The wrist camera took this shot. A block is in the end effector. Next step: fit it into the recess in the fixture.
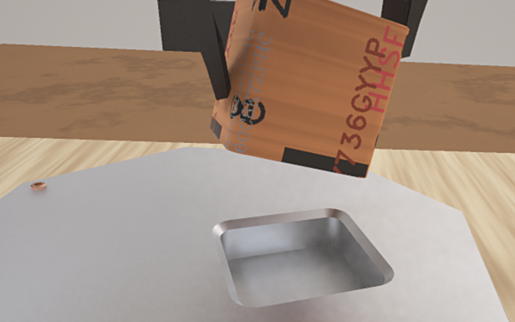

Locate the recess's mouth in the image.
(297, 249)
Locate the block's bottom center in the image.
(283, 151)
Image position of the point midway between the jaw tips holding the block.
(309, 65)
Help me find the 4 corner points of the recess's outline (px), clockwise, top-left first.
(217, 224), (337, 209), (391, 278), (241, 304)
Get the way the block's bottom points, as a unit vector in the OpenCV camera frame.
[-0.25, 0.94, 0.23]
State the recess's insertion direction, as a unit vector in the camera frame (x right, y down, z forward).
[-0.03, 0.89, 0.46]
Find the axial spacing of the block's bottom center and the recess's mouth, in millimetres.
24 mm
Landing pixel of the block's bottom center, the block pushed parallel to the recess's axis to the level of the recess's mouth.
(282, 234)
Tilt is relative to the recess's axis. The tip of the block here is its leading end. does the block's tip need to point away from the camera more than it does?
yes
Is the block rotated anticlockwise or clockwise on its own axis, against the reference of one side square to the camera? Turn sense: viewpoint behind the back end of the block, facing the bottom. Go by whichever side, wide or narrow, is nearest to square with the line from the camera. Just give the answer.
anticlockwise
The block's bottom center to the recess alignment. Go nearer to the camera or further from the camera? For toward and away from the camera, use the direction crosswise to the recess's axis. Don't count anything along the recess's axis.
nearer
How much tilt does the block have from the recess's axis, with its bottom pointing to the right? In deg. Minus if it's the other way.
-13.0
